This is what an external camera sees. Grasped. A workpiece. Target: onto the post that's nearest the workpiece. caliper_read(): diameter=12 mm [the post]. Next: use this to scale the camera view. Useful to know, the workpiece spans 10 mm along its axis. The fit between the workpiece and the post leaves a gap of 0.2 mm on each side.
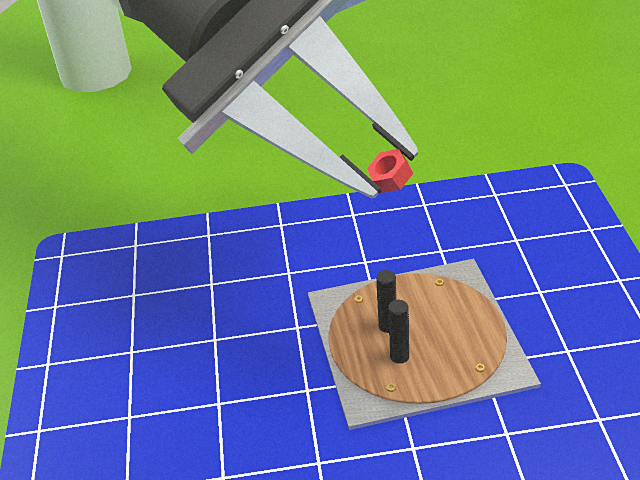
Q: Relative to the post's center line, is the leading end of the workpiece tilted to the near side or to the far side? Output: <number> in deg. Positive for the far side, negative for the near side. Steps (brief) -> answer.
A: Leading end at [394, 177]
10 mm back along its center line: [385, 165]
If it were straight, that would be at [394, 161]
The difference has a component of 1.7 px to the near side
At about 1.15 px/mm, that's 1.7 / 1.15 = 1.5 mm
Its back end leans asin(1.5 / 10) = 9° that way, so its leading end points to the far side
Answer: 9

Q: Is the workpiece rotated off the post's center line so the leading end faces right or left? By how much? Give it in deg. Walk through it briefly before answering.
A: Leading end at [394, 177]
10 mm back along its center line: [385, 165]
If it were straight, that would be at [394, 161]
The difference has a component of 8.5 px left
At about 1.98 px/mm, that's 8.5 / 1.98 = 4.3 mm
Its back end leans asin(4.3 / 10) = 25° that way, so its leading end points right
Answer: 25° right

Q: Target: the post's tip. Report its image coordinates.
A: [398, 306]

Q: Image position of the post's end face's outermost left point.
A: [388, 306]

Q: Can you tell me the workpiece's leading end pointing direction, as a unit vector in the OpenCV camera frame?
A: [0.50, 0.57, 0.65]

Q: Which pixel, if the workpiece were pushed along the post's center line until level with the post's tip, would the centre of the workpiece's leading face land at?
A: [398, 306]
